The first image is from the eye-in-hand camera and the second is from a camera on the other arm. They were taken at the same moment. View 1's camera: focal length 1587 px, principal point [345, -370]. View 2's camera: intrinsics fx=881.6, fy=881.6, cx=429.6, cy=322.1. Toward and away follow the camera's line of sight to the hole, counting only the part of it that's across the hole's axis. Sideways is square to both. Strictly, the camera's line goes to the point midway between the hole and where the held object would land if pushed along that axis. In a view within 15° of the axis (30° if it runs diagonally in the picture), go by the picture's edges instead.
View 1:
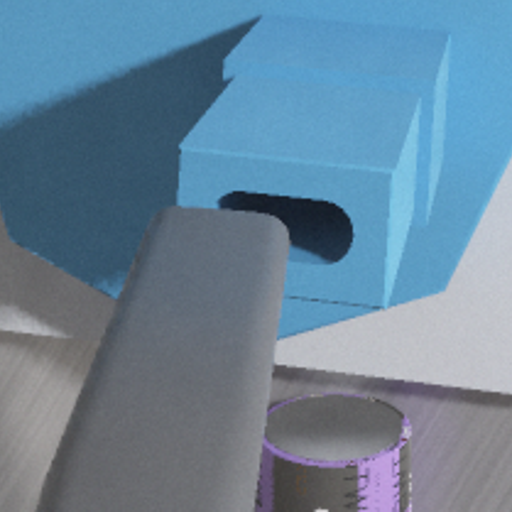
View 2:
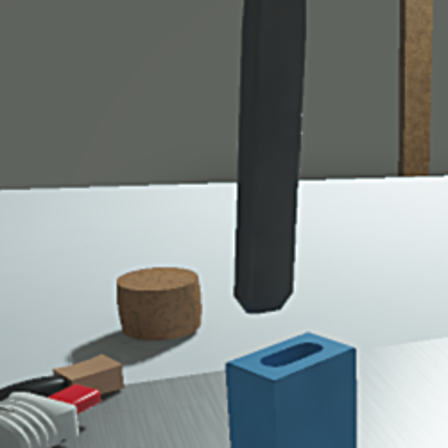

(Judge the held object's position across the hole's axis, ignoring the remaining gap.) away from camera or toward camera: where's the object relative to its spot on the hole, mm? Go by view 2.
toward camera, 1 mm
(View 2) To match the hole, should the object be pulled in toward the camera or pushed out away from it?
Pushed out
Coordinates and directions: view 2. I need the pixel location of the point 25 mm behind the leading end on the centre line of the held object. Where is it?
[267, 202]
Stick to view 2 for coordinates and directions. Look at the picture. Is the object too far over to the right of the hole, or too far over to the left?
left
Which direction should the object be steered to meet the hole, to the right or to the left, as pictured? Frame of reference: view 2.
It should be steered to the right.
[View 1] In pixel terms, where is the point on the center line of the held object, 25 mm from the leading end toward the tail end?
[198, 311]
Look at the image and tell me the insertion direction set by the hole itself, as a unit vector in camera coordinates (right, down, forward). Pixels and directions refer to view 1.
[0.13, 0.03, 0.99]
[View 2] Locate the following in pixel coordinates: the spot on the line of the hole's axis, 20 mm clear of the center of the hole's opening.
[289, 273]
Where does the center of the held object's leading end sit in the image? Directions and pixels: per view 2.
[263, 310]
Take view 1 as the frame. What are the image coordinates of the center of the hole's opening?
[281, 227]
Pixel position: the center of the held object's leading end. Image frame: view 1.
[221, 225]
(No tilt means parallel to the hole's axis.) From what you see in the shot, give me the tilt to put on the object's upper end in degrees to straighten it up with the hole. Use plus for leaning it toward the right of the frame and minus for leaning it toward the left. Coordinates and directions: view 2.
-5°
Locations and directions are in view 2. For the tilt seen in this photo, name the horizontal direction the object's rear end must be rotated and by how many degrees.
Left, 5°
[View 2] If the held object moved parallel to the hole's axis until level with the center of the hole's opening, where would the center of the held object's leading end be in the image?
[265, 356]
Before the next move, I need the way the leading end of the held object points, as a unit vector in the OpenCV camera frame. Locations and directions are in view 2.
[-0.09, 0.96, 0.25]
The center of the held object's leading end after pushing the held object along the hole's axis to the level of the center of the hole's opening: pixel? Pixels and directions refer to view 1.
[241, 193]
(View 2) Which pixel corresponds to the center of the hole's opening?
[292, 354]
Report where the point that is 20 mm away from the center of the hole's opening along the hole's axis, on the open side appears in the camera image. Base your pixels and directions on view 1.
[249, 290]
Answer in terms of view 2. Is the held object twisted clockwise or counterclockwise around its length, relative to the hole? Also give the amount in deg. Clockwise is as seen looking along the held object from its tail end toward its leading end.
1° clockwise
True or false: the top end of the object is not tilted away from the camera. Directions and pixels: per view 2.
False
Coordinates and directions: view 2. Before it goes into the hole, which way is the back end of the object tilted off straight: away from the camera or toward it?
The back end is tilted 5° away from the camera.
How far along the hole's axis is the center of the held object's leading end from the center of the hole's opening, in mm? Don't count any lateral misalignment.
11 mm
